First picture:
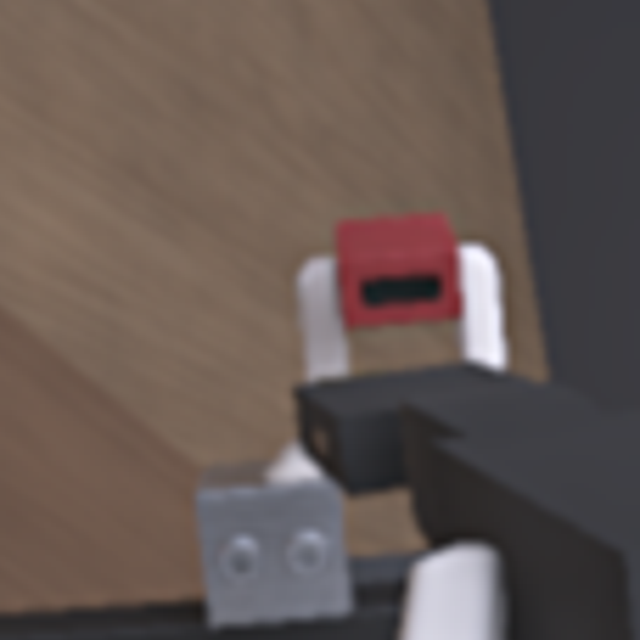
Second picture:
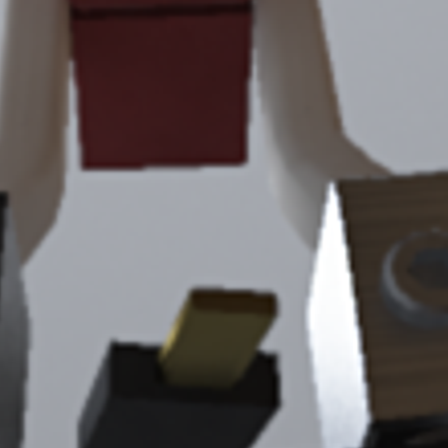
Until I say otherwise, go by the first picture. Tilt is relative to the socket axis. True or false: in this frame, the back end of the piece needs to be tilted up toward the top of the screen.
False

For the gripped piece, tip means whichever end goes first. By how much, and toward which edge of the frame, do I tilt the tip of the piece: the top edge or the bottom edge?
9° toward the top edge

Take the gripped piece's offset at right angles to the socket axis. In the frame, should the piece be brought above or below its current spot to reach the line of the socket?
Above

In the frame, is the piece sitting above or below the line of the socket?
Below

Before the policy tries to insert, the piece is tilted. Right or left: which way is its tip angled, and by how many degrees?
Left, 11 degrees

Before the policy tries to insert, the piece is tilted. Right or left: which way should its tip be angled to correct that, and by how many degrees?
Right, 11 degrees

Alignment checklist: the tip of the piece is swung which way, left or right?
left

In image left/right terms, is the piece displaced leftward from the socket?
Yes
